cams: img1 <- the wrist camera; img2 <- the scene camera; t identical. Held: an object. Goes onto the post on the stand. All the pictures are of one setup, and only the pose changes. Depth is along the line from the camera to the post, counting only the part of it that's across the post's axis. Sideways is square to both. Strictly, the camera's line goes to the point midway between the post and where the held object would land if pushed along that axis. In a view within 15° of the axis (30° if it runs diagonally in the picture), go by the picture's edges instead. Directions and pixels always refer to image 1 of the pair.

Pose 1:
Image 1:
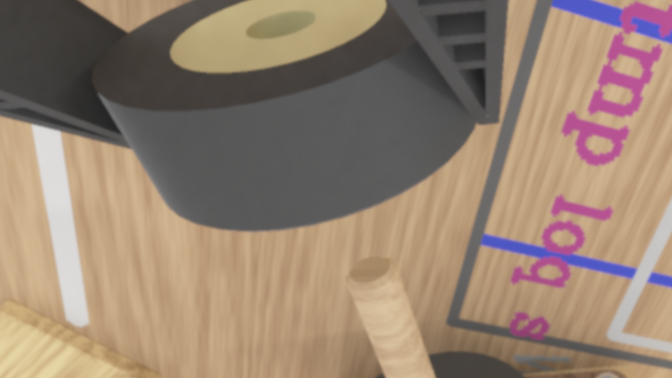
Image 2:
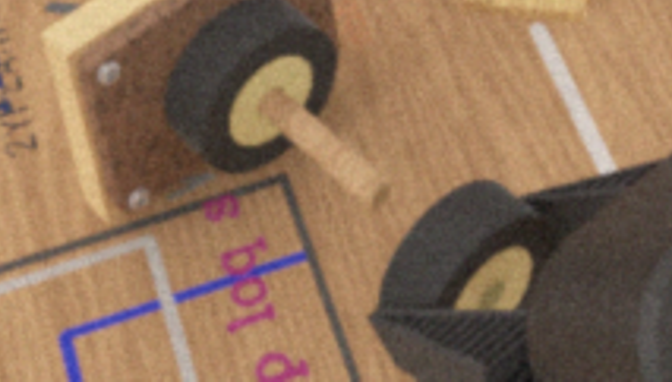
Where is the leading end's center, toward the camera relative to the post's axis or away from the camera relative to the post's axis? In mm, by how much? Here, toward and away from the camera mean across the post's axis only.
Away, 2.5 mm
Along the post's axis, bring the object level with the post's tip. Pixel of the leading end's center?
(372,258)

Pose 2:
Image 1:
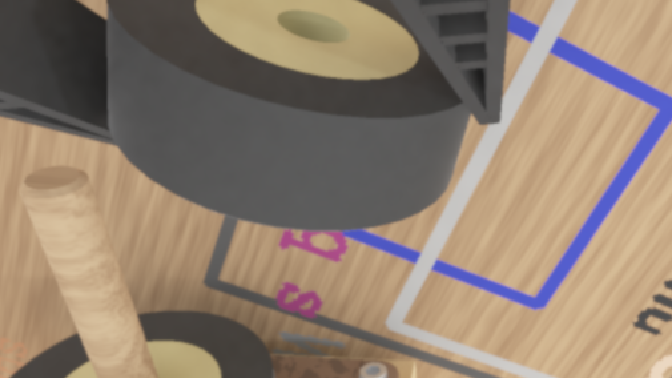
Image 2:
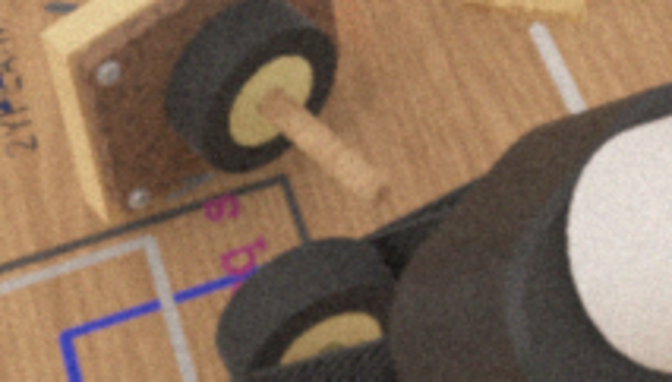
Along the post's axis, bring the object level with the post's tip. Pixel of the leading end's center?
(304,182)

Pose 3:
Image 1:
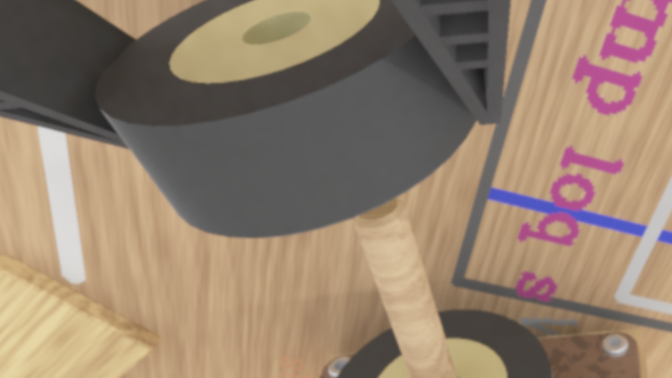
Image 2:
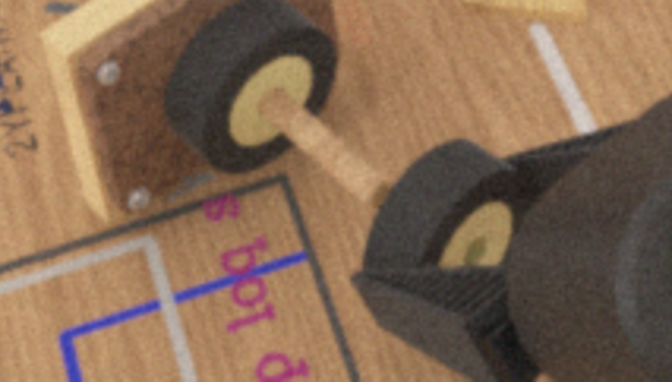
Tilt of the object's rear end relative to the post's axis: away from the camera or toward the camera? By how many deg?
0°
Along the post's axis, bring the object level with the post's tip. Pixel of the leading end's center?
(358,210)

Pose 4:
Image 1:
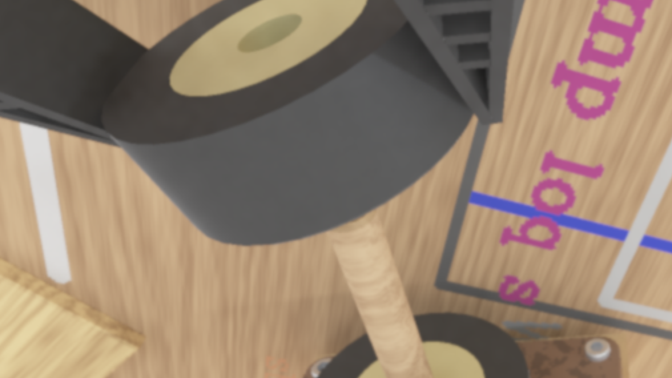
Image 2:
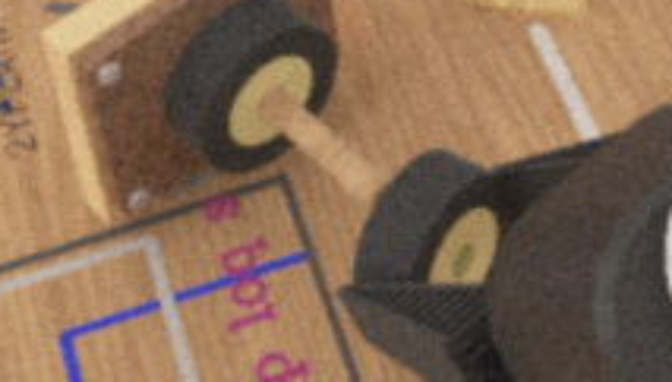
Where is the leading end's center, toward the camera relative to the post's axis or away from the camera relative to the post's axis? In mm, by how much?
Toward, 1.3 mm
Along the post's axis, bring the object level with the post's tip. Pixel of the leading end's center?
(364,211)
